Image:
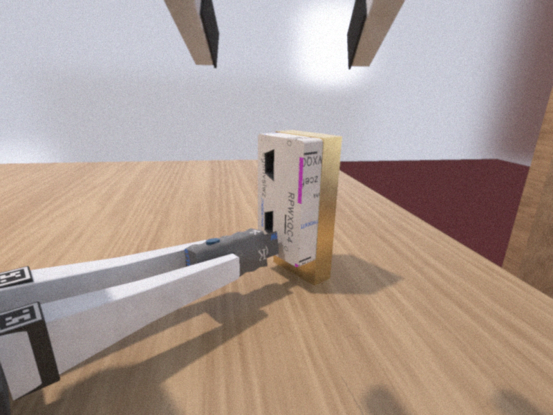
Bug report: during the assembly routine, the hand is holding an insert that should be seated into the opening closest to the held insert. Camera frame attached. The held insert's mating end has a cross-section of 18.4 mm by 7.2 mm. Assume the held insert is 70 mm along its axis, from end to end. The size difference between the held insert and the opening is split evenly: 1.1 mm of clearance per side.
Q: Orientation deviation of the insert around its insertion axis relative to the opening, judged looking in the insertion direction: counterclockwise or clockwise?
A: counterclockwise

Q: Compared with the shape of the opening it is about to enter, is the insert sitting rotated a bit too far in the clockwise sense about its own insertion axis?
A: No

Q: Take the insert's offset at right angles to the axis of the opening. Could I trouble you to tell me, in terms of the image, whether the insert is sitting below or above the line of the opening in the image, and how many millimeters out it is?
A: Below, 15.2 mm

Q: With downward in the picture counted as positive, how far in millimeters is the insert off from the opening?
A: +15.2 mm

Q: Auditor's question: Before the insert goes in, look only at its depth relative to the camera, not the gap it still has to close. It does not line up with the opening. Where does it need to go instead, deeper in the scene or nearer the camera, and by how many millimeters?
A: Deeper in the scene, 5.5 mm

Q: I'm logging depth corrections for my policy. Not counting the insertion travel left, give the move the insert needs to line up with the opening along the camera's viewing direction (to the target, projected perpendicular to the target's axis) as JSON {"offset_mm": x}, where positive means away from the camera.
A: {"offset_mm": 5.5}

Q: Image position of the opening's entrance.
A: [268, 223]

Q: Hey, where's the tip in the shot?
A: [275, 241]

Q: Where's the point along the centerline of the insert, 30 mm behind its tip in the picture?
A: [243, 252]

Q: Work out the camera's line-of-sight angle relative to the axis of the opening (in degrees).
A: 54 deg

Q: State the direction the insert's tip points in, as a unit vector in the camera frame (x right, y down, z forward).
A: [0.77, -0.21, 0.61]

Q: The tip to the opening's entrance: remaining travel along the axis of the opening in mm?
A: 3.2 mm

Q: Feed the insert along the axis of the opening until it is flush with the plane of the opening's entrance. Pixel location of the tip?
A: [278, 240]

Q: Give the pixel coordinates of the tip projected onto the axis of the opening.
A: [265, 224]
